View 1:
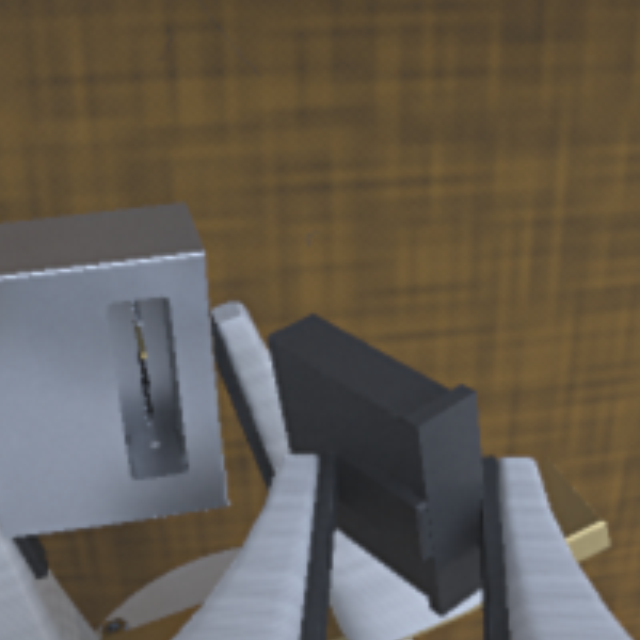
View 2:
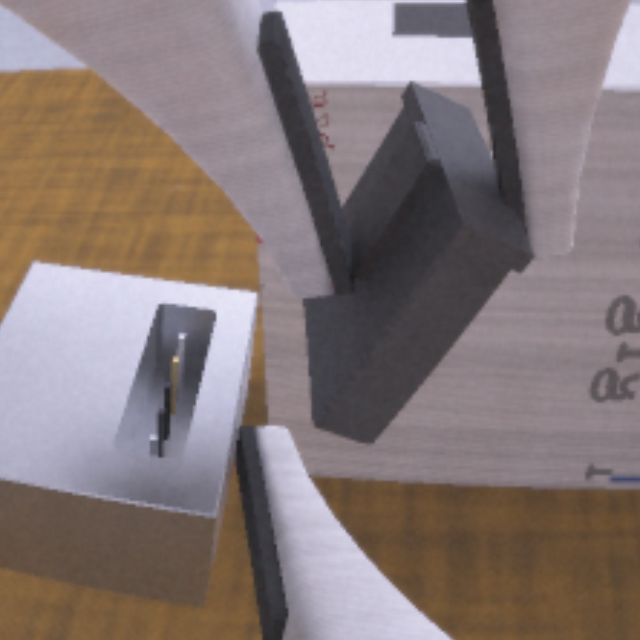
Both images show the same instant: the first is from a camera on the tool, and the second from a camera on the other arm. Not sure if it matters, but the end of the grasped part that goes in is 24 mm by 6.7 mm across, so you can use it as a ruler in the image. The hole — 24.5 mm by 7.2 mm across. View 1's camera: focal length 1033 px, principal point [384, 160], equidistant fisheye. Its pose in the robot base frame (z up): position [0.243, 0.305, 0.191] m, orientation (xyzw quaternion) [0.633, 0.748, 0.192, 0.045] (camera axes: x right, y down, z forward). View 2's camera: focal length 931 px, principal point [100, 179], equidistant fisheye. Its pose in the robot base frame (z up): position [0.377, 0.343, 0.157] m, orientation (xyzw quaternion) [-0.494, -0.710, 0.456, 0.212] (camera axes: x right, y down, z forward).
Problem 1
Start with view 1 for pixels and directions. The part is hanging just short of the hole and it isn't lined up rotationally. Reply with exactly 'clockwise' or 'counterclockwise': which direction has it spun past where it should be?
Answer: counterclockwise
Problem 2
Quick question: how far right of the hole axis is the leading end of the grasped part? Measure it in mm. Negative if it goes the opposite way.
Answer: 16.5
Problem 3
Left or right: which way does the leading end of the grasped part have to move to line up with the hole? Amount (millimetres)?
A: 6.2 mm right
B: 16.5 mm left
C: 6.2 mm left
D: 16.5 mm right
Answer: B
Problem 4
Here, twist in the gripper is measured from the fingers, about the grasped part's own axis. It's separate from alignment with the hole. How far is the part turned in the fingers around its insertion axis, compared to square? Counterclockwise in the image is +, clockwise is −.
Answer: 9°
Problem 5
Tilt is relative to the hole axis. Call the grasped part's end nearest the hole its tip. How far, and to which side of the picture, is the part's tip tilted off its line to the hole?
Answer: 21° to the left
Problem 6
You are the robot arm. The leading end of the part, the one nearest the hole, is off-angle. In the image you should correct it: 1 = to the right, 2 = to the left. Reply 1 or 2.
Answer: 1
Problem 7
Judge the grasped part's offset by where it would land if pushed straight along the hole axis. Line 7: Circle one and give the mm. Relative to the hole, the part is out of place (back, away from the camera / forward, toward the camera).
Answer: Back, away from the camera, 4.7 mm
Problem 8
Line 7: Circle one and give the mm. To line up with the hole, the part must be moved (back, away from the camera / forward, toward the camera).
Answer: Forward, toward the camera, 4.7 mm
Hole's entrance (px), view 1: [148, 393]
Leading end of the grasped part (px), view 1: [306, 411]
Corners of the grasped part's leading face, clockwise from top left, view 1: [264, 335], [314, 310], [343, 477], [299, 503]
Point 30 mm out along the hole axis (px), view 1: [188, 556]
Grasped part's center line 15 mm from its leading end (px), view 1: [390, 468]
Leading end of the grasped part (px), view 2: [333, 352]
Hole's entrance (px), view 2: [169, 374]
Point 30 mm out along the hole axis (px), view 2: [180, 129]
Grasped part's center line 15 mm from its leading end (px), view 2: [409, 244]
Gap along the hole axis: 7.2 mm
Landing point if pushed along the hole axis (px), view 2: [323, 403]
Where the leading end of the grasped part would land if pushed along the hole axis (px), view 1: [291, 380]
